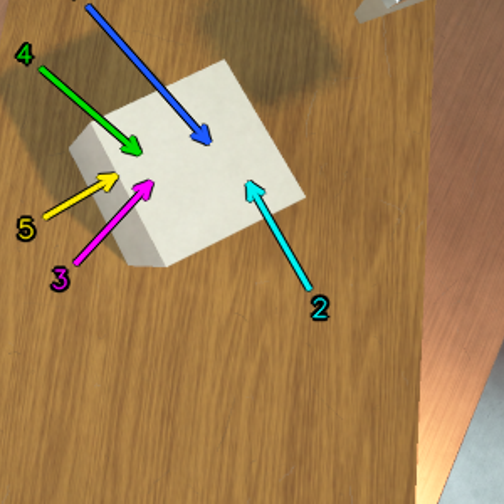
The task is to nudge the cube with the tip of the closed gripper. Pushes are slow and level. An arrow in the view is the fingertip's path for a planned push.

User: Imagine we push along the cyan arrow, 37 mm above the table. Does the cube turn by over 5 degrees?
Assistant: Yes.

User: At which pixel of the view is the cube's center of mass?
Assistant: (172, 169)

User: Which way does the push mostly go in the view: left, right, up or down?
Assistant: up
